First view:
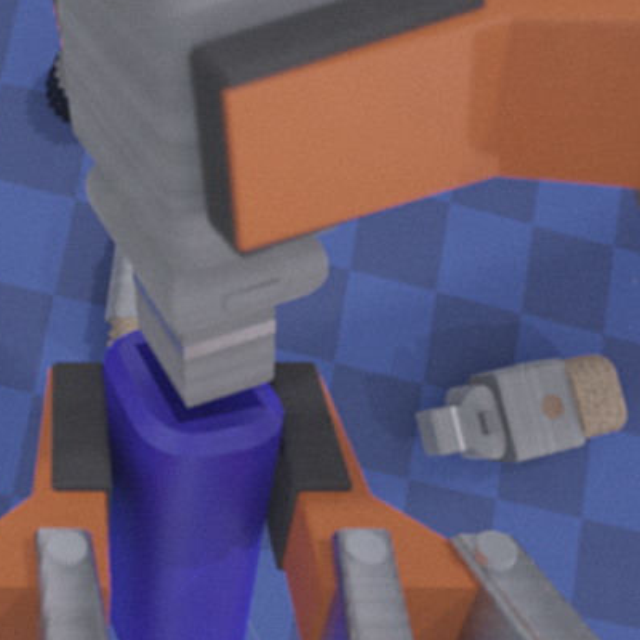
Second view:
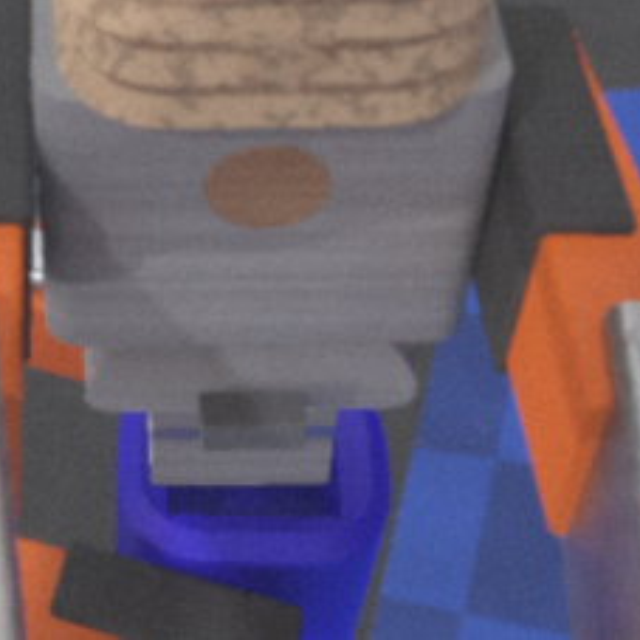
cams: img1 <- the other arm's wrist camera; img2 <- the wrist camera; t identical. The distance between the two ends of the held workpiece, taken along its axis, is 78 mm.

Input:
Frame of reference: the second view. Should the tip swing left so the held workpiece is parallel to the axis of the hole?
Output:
Yes
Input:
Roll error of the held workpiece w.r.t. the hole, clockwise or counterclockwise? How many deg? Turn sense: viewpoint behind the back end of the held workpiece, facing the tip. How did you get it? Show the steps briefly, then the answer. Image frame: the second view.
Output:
Across its tip, its midline runs from (152, 433) to (316, 431)
Matched to the hole, that would run from (152, 431) to (316, 433)
So it's rolled about 2° counterclockwise
So: 2° counterclockwise
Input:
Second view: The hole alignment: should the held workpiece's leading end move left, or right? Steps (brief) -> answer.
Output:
Tip at (234, 432), hole at (251, 457)
Gap along the axis ≈ 4.8 mm
Pushed straight in, it lands at (231, 454)
Its miss has a component of 19.8 px left
Scale that way ≈ 10.31 px/mm
Offset = 19.8 / 10.31 = 1.9 mm
So: Right
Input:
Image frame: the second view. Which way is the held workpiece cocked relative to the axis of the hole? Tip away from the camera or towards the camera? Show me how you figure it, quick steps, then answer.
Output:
Tip at (234, 432)
50 mm back along its center line: (257, 76)
If it were straight, that would be at (270, 139)
The difference has a component of 63.8 px away from the camera
At about 10.67 px/mm, that's 63.8 / 10.67 = 6.0 mm
Its back end leans asin(6.0 / 50) = 7° that way, so its tip points towards the camera
So: Towards
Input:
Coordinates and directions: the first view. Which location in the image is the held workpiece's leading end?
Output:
(203, 354)
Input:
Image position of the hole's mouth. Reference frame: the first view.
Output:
(196, 373)
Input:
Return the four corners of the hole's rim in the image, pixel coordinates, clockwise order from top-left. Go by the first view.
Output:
(133, 344), (212, 329), (264, 405), (178, 423)
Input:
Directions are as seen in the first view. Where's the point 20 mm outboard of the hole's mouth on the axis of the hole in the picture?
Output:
(208, 248)
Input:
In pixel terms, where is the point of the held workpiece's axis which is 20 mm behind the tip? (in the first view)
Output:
(197, 228)
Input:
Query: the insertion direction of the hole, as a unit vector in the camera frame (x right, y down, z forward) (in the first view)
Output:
[0.01, 0.80, 0.59]
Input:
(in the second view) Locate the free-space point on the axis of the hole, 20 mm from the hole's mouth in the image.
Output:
(265, 360)
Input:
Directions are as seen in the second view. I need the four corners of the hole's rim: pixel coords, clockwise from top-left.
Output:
(164, 399), (332, 402), (342, 518), (166, 514)
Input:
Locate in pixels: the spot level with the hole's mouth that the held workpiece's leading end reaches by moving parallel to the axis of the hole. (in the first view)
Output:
(200, 383)
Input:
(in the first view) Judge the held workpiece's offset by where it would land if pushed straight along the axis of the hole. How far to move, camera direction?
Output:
1.8 mm away from the camera.
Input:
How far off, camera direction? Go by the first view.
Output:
1.8 mm too close to the camera.
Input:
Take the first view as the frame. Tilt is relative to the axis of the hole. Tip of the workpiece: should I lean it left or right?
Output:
Left.
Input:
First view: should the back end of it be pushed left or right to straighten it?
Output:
right
